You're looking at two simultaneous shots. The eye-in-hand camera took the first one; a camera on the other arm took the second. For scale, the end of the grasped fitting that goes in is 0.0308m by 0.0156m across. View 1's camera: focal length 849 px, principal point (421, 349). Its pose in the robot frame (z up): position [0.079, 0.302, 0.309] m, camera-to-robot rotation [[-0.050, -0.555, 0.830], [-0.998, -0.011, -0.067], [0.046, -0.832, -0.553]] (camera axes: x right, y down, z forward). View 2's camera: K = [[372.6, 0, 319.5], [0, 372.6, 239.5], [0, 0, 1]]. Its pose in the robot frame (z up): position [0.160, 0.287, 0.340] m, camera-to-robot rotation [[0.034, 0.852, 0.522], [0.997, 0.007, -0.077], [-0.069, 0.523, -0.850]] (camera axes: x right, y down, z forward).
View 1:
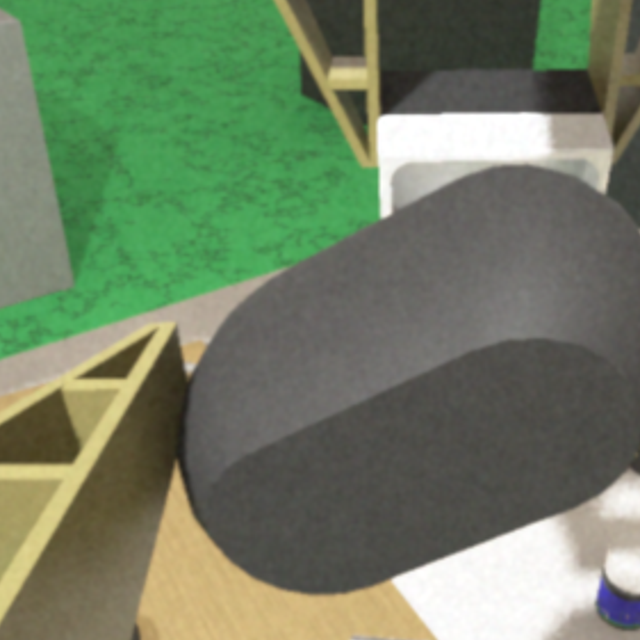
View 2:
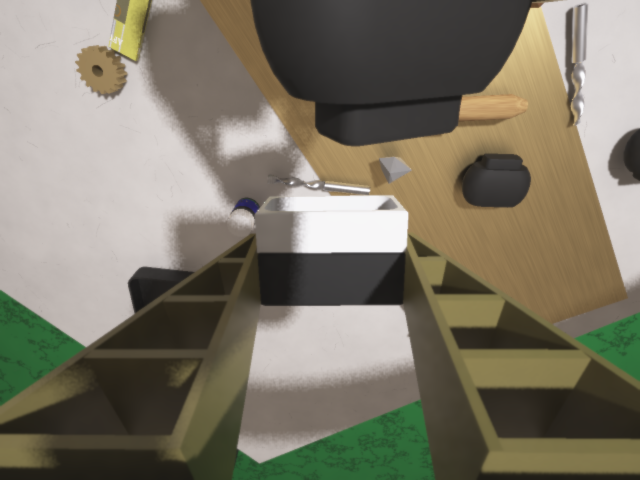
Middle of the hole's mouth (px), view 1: (492, 204)
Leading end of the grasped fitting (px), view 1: (415, 258)
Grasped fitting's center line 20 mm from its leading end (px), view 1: (415, 340)
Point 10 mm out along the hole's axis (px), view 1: (498, 247)
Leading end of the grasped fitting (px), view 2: (386, 131)
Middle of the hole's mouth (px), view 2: (330, 203)
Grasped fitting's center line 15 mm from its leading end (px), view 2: (393, 57)
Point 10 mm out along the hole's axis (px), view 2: (330, 162)
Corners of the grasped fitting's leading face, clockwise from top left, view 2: (313, 131), (414, 118), (458, 131), (348, 148)
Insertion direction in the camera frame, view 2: [0.02, 0.95, 0.30]
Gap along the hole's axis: 17.3 mm
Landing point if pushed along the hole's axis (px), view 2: (383, 206)
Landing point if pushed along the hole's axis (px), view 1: (412, 182)

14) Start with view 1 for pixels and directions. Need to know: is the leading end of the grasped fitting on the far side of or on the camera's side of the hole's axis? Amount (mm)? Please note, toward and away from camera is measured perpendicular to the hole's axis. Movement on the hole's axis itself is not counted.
6.0 mm to the camera's side

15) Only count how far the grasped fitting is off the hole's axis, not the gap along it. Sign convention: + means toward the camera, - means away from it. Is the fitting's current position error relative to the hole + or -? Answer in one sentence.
The error is +.

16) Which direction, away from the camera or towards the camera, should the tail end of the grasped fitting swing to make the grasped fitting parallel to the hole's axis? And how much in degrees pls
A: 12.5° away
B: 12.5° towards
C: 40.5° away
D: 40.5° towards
A

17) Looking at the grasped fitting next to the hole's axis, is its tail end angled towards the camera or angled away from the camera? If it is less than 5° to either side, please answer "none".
Towards

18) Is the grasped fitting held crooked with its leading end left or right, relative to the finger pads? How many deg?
0.0°

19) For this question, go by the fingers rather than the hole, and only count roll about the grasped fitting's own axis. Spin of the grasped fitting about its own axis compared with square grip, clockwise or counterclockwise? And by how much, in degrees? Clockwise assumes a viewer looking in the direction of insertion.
29.9° counterclockwise

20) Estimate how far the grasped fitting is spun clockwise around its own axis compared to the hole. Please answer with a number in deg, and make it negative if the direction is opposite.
-29.9

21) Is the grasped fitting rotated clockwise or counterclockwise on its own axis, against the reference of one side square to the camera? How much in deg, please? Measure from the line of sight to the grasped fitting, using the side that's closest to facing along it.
30.0° counterclockwise

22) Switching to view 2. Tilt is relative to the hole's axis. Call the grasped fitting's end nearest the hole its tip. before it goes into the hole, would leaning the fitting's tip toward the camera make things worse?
no

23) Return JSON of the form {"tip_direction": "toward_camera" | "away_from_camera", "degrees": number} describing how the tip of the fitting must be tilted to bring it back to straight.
{"tip_direction": "toward_camera", "degrees": 12.2}
